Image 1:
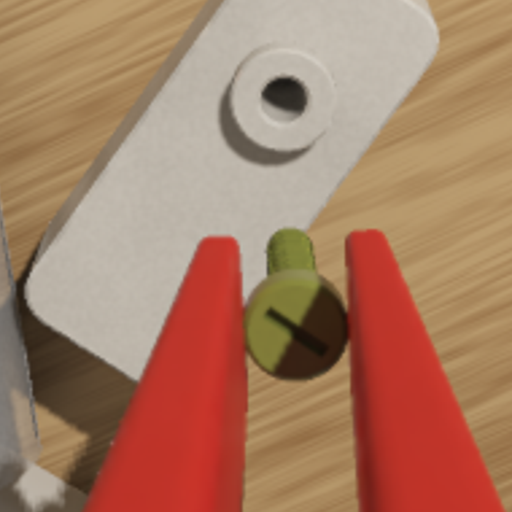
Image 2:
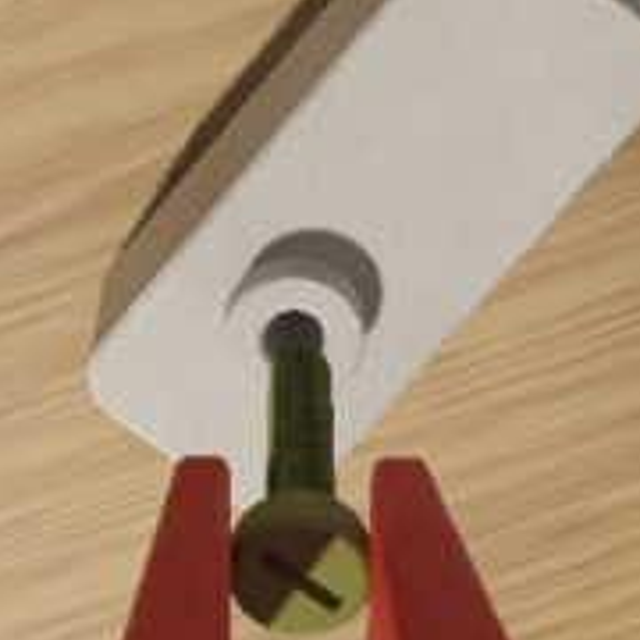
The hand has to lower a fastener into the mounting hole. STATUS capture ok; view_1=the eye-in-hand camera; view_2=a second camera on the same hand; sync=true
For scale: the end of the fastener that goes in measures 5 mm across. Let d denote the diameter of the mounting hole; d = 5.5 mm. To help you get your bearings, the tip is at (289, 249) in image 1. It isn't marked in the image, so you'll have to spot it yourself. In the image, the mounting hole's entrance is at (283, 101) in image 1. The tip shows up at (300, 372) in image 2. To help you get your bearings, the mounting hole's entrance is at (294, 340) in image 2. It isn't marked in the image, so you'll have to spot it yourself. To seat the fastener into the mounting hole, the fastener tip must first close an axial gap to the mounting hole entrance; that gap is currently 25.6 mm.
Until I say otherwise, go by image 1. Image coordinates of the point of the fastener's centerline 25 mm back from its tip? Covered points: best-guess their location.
(295, 323)
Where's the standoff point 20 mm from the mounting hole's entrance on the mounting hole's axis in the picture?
(284, 152)
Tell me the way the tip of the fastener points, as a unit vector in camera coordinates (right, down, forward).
[-0.02, -0.15, 0.99]
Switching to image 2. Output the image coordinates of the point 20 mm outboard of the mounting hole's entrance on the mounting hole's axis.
(299, 443)
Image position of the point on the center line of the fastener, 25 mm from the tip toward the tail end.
(300, 559)
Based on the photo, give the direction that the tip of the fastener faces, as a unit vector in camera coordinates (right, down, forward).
[0.04, -0.37, 0.93]
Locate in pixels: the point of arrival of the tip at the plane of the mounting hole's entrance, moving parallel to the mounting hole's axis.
(293, 247)
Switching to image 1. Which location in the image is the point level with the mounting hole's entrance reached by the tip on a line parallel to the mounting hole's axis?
(288, 173)
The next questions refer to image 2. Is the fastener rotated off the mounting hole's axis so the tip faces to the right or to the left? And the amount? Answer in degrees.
right, 1°
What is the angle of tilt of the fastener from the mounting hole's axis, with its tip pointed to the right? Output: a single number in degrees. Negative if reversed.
1
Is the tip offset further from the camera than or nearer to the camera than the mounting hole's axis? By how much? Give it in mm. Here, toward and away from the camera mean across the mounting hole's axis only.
nearer, 9 mm
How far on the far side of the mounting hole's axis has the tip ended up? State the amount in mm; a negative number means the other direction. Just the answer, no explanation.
-9
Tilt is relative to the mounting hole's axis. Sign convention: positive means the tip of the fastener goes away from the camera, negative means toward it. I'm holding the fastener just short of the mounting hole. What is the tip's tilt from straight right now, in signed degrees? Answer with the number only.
-5
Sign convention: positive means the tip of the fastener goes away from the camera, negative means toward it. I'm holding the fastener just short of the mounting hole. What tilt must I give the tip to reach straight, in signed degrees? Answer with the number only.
5
